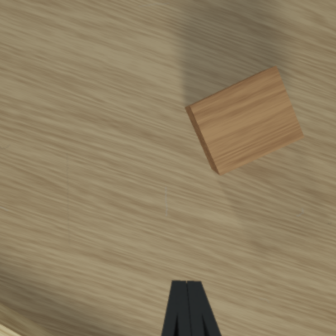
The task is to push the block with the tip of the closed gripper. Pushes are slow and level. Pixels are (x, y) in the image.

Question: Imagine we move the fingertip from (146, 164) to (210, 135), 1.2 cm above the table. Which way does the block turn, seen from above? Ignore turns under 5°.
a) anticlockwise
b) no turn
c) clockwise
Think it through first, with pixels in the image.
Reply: In the image, it goes mostly right.
The center of mass is at (241, 121).
The push's line passes through the center of mass.
Pushing right, through the center of mass, slides it with almost no turn.
Answer: b
